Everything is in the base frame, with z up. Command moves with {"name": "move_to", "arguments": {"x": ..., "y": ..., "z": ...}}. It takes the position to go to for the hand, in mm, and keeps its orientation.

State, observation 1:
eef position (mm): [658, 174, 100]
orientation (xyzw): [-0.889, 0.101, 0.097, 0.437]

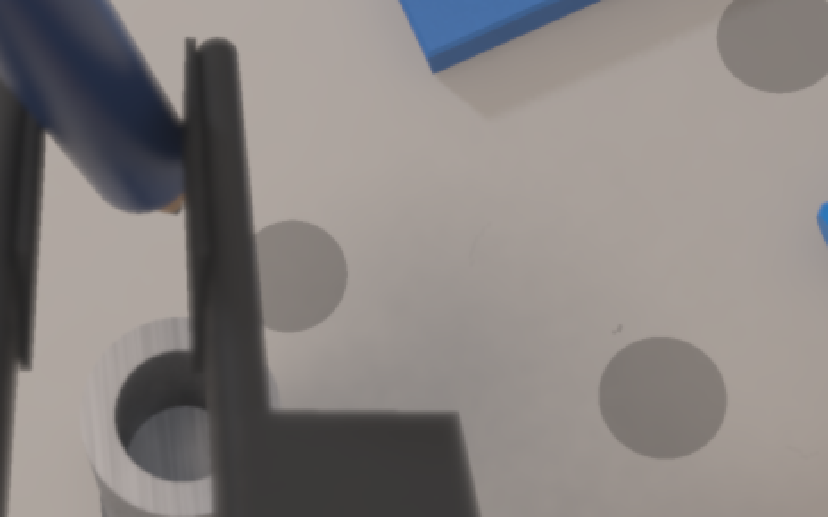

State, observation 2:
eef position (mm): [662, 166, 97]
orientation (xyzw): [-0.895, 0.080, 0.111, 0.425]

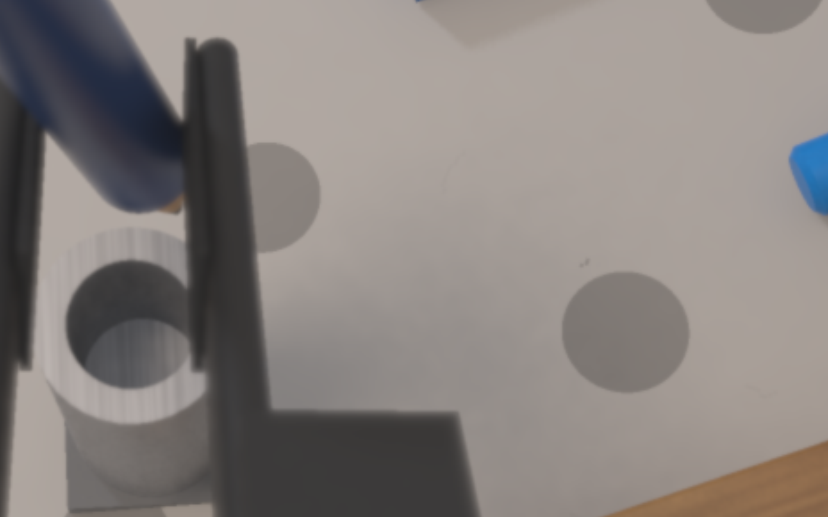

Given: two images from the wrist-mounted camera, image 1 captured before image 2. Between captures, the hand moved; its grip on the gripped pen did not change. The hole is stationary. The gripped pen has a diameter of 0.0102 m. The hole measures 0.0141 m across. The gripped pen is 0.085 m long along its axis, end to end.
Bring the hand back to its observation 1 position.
{"name": "move_to", "arguments": {"x": 658, "y": 174, "z": 100}}
